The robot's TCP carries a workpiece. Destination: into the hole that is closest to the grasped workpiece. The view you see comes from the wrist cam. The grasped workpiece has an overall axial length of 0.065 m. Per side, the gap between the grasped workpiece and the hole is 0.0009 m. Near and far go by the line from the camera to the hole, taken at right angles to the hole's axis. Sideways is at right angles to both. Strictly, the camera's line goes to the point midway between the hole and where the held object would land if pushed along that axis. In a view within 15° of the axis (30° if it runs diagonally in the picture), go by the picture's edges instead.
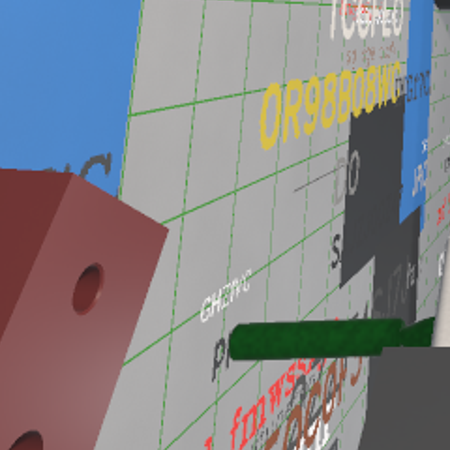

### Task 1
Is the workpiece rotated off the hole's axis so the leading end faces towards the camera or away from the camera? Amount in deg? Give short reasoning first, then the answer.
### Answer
If it were straight, the workpiece would be seen about 66° from end-on
It's seen about 66° from end-on
Its back end leans 66 - 66 = 0°
=> 0°
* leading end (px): (234, 342)
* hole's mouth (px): (88, 288)
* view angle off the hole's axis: 57°
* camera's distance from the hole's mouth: 16.9 cm
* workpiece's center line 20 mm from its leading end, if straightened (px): (346, 353)
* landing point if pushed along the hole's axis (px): (88, 328)
